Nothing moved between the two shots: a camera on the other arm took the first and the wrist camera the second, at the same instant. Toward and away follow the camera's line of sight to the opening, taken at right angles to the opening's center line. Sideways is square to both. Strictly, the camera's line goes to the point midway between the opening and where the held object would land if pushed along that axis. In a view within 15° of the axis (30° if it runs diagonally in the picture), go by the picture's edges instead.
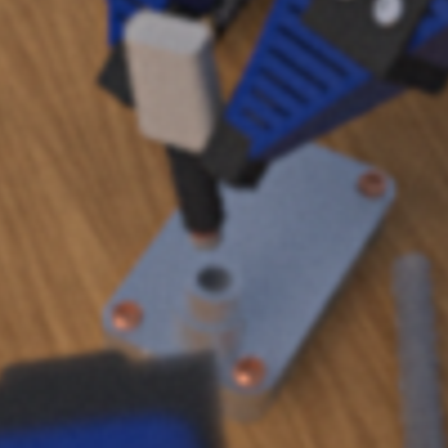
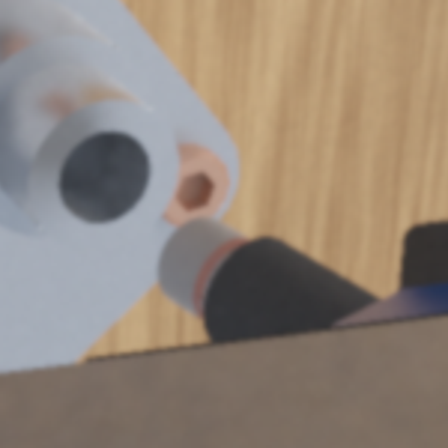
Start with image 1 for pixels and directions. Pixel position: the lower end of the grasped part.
(208, 239)

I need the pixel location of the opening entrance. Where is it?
(214, 279)

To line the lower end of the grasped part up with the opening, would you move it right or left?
Right

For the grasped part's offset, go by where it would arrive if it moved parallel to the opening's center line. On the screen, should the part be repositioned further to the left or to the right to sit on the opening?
It should be repositioned further to the right.

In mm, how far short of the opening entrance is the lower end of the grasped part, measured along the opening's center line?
10.1 mm

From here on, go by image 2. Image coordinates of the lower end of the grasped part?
(191, 258)

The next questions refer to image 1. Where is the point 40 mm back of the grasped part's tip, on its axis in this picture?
(175, 80)

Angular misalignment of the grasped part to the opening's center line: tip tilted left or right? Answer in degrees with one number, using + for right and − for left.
12

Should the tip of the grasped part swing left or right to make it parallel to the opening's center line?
Left

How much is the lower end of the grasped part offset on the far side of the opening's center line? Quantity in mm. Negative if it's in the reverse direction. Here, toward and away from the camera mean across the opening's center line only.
0.9

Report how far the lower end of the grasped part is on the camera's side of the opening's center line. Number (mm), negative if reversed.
-0.9

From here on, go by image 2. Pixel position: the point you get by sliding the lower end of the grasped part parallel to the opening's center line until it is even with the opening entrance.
(124, 198)

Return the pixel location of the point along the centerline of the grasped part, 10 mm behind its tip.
(292, 320)

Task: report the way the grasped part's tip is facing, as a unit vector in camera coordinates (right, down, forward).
[-0.74, -0.47, 0.48]

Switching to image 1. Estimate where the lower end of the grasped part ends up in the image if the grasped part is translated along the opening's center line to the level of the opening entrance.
(204, 275)

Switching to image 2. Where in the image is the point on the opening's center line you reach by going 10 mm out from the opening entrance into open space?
(171, 237)

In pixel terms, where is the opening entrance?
(105, 177)

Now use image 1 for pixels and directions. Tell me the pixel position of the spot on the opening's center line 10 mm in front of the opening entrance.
(218, 244)

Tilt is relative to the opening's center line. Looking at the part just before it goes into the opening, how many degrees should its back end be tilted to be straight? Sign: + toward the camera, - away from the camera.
-4°
